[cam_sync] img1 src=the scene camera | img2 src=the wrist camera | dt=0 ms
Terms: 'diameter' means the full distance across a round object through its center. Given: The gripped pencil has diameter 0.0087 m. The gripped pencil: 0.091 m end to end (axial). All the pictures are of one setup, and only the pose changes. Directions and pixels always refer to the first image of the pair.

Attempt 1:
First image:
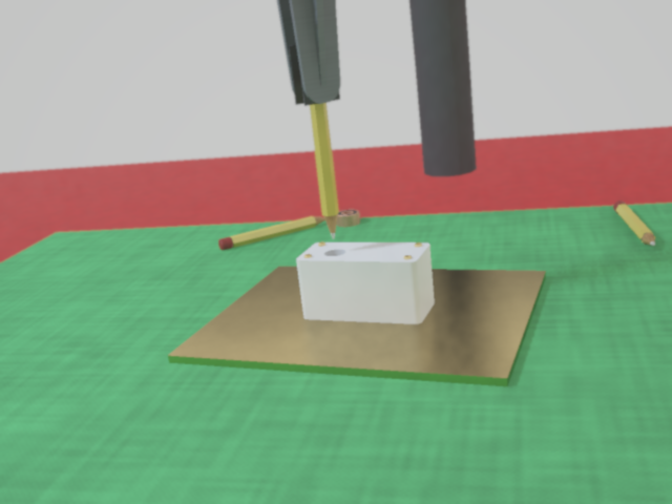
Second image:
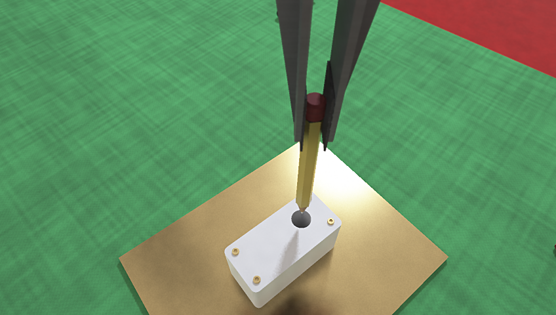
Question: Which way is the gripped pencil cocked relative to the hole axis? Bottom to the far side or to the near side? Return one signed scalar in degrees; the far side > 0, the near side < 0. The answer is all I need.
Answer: 0
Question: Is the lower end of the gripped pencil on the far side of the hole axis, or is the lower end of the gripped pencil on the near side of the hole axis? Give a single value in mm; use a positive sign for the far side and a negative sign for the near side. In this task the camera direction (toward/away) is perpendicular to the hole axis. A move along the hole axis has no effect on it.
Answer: 0.0

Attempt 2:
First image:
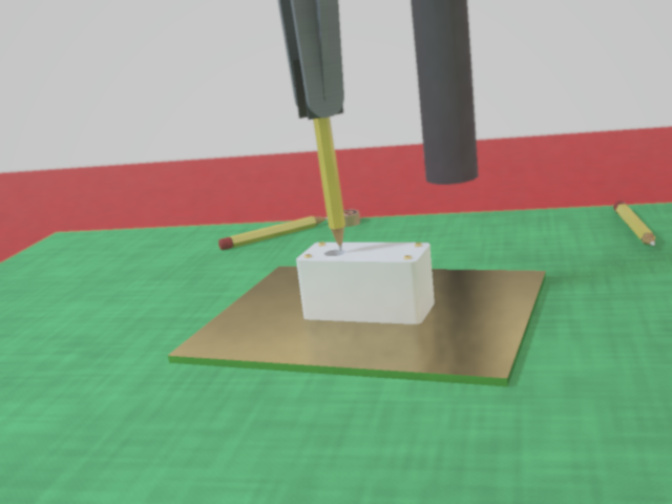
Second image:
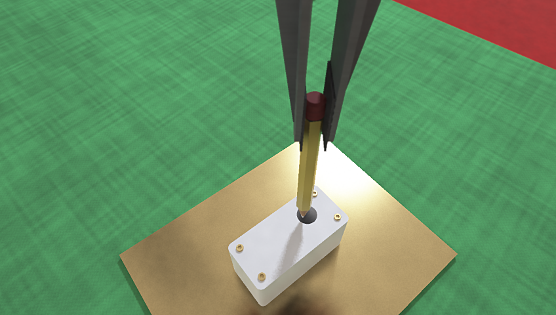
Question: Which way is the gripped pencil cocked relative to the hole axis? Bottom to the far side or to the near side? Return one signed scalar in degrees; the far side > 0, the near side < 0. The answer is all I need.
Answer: 1
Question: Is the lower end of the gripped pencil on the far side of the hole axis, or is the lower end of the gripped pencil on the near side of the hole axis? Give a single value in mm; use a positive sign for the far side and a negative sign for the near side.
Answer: -1.2

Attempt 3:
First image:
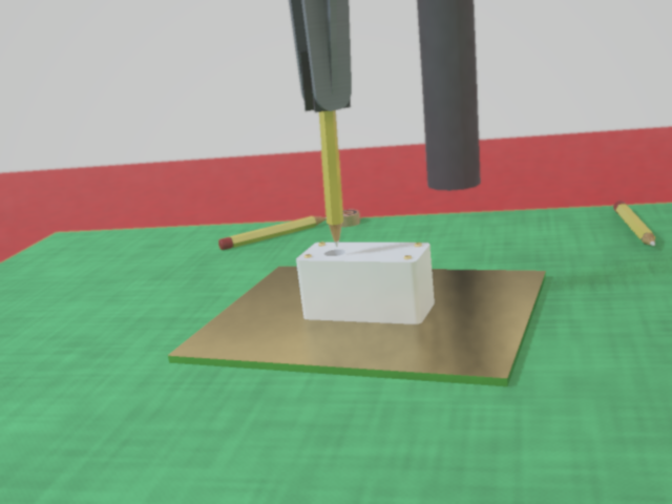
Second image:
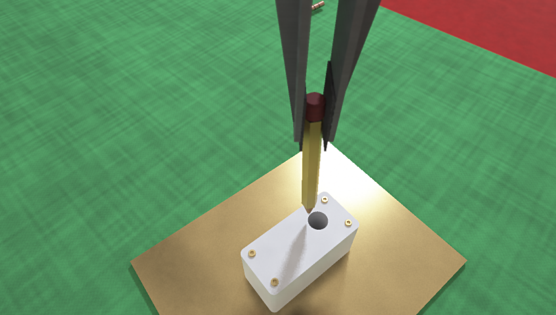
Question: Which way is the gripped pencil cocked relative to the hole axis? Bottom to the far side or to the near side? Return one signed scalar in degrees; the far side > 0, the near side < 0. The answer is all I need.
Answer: 2
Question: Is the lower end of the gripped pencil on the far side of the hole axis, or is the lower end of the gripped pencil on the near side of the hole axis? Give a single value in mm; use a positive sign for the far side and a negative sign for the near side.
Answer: -5.8
